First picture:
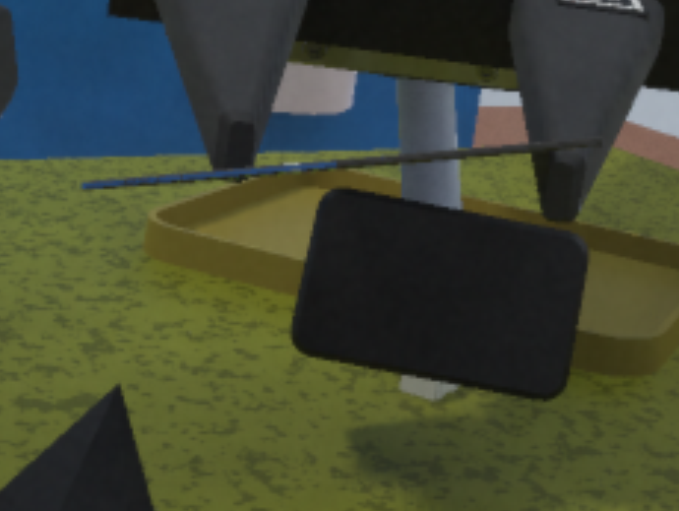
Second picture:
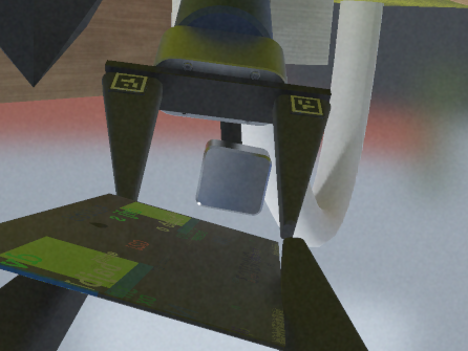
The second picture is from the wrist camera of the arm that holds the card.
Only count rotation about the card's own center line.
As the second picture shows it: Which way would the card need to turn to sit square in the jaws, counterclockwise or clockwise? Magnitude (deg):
12° counterclockwise
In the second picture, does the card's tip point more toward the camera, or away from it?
away
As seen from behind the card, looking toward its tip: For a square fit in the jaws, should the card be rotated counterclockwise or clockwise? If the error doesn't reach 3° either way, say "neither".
counterclockwise
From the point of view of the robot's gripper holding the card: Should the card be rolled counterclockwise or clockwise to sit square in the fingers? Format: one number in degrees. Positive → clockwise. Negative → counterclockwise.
-12
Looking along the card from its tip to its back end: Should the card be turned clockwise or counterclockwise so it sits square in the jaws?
clockwise
